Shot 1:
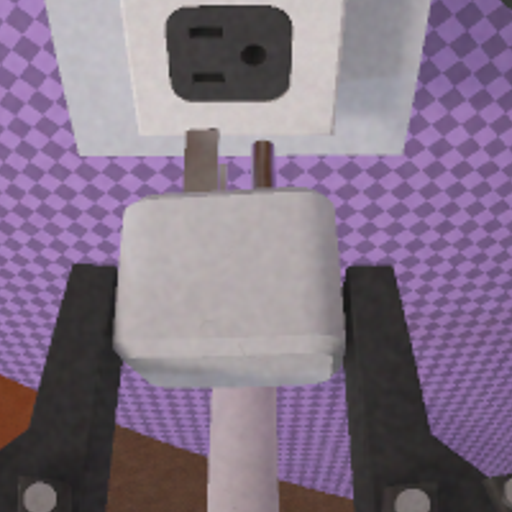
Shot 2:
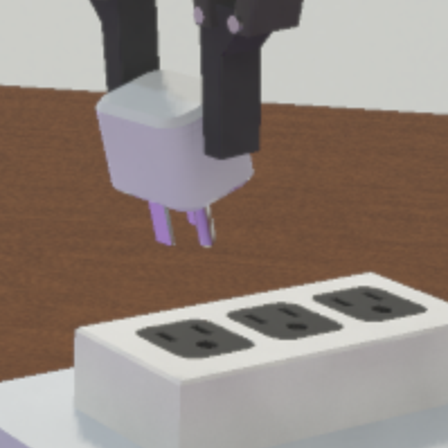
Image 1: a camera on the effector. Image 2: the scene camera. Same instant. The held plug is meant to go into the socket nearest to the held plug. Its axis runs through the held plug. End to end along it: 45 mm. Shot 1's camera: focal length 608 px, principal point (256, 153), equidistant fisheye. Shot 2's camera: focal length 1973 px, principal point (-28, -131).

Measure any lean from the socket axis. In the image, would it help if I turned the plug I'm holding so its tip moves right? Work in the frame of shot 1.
Yes

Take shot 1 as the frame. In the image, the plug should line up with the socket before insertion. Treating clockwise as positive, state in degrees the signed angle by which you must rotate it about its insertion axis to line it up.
+5°

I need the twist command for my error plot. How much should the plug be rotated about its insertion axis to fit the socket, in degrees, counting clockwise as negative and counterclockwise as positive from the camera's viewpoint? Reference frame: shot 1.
-5°

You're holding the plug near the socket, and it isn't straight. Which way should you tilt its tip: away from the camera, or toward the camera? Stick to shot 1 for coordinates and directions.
away

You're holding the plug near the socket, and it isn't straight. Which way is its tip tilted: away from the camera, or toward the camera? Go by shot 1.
toward

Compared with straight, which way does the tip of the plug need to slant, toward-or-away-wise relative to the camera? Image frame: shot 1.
Away from the camera

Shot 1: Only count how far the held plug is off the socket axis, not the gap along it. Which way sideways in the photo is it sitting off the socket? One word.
right

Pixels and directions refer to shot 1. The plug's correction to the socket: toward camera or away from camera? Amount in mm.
Toward camera, 2.2 mm.

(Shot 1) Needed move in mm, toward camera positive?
2.2 mm

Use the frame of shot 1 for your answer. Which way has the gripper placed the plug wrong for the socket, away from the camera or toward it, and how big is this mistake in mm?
Away from the camera, 2.2 mm.
